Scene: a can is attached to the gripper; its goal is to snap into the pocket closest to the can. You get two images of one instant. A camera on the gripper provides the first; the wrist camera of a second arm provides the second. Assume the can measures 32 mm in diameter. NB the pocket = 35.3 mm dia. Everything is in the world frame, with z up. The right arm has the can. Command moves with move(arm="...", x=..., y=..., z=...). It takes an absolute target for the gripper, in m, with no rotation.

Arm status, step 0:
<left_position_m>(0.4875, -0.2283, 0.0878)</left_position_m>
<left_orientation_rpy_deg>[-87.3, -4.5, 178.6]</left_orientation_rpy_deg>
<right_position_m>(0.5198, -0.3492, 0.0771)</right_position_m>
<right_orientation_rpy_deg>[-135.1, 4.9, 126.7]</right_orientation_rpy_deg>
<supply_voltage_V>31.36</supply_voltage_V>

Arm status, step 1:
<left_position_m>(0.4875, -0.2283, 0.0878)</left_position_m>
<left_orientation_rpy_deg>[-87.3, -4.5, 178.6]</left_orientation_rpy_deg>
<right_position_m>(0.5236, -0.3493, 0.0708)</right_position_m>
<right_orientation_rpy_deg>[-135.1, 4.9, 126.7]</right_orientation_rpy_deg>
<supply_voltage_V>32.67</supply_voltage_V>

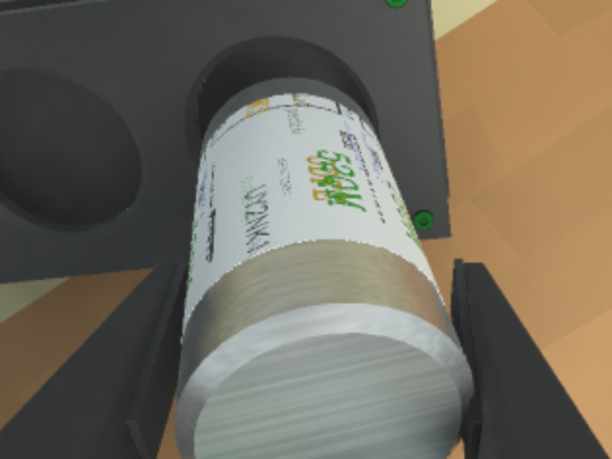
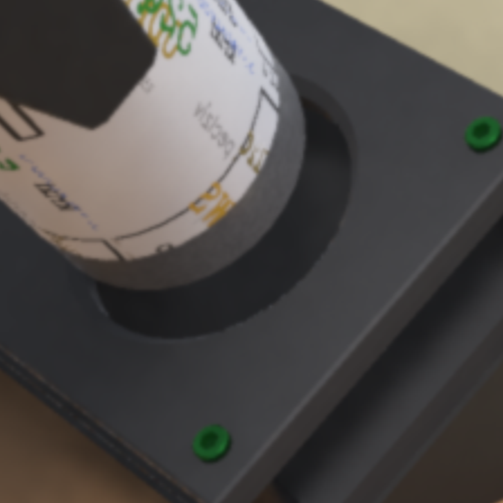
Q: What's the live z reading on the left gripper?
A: 0.0878 m
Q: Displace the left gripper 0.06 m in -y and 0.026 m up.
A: move(arm="left", x=0.4875, y=-0.2883, z=0.1138)
